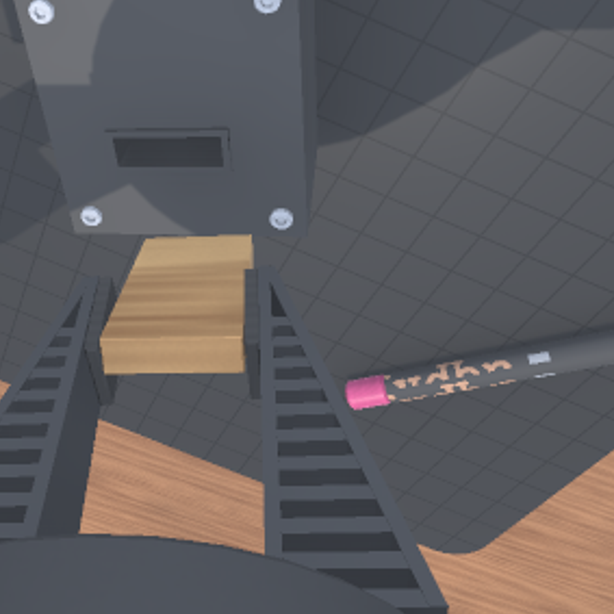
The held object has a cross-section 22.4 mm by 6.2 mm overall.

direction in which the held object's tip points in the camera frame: [0.12, -0.33, 0.94]
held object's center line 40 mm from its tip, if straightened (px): (158, 396)
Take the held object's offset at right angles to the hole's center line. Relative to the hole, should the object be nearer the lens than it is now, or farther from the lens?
Nearer
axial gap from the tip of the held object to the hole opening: 12.3 mm
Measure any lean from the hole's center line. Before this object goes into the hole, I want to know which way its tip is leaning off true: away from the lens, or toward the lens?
Away from the lens
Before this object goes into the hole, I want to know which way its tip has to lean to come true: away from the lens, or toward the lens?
Toward the lens
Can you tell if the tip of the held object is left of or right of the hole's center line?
right
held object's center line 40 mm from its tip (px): (176, 337)
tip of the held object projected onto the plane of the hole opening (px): (209, 215)
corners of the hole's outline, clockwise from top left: (112, 138), (220, 136), (224, 166), (118, 167)
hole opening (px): (168, 152)
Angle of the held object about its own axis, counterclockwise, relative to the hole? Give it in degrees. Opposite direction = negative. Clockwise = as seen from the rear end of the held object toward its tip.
0
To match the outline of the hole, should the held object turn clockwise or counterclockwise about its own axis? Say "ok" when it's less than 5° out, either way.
ok
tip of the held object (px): (199, 250)
